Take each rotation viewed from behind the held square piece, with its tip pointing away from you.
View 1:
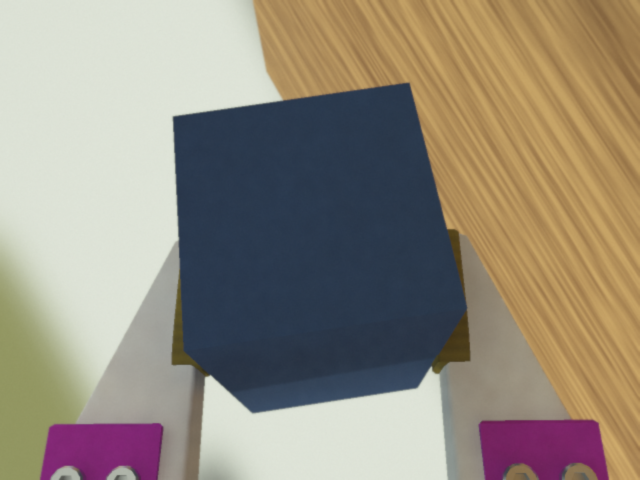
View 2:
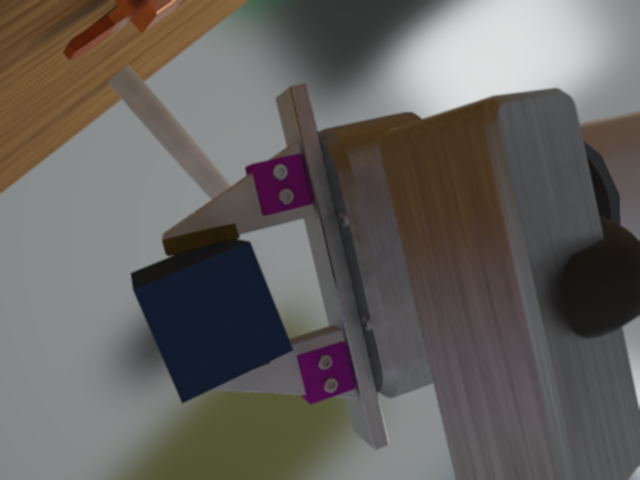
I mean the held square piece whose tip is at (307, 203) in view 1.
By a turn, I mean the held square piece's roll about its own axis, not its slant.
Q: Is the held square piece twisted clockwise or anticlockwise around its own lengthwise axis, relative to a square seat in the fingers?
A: clockwise
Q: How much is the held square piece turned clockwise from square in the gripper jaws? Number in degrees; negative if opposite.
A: 8
